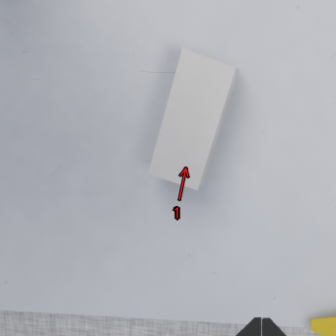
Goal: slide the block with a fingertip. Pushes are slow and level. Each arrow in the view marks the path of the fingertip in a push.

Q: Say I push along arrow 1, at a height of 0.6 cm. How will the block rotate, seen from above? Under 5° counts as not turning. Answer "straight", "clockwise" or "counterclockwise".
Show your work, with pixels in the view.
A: The push goes from (179, 199) to (185, 168).
In the view, it goes mostly up.
The center of mass is at (194, 120).
The push's line passes through the center of mass.
Pushing up, through the center of mass, slides it with almost no turn.
Answer: straight
